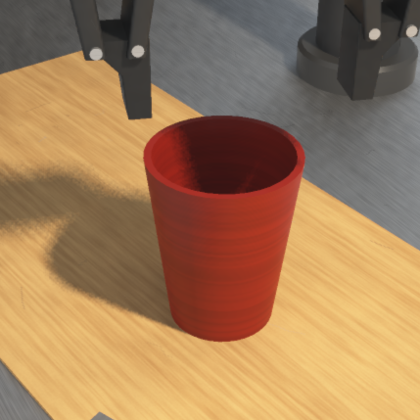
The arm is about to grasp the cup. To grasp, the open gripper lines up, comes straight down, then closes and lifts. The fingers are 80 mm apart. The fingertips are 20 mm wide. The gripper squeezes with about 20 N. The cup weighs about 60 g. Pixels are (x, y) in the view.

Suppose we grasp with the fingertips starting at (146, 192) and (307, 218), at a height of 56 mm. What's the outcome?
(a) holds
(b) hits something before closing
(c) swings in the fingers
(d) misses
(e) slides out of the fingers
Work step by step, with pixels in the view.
Way in: clear.
The fingers overlap it by 35 mm from their tips.
Width at the pads: 73 mm
Once gripped, the pads press on it about 5° from head-on.
Weight: about 60 g
Center of mass: (222, 238), 11 mm horizontally from the middle of where it's gripped
The pads can hold that.
Answer: a
